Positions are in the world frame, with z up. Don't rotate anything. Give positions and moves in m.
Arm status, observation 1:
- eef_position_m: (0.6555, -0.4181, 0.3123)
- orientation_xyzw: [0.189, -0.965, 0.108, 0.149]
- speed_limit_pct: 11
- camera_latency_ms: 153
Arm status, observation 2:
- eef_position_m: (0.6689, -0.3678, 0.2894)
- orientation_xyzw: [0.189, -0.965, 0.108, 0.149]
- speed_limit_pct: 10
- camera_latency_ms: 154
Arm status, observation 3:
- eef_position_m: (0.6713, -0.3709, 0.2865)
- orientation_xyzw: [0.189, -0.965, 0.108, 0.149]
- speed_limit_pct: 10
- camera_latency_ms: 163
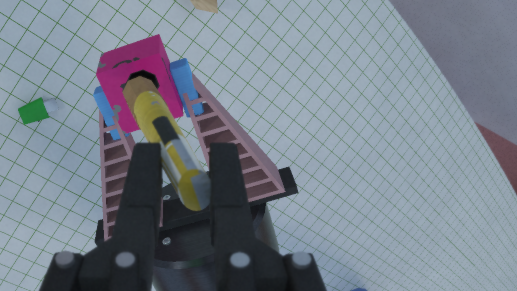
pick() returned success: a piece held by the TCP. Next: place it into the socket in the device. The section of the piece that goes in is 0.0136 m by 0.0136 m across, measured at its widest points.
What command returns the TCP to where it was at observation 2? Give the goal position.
(0.6689, -0.3678, 0.2894)
